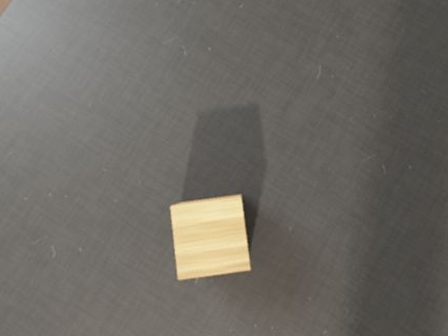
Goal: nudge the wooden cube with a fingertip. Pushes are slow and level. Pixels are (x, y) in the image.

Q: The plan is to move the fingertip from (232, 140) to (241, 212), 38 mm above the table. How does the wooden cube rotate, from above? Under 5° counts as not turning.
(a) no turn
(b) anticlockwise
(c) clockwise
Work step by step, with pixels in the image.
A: In the image, it goes mostly down.
The center of mass is at (212, 233).
The push's line passes right of the center of mass.
Pushing down, right of the center of mass, turns it clockwise.
Answer: c
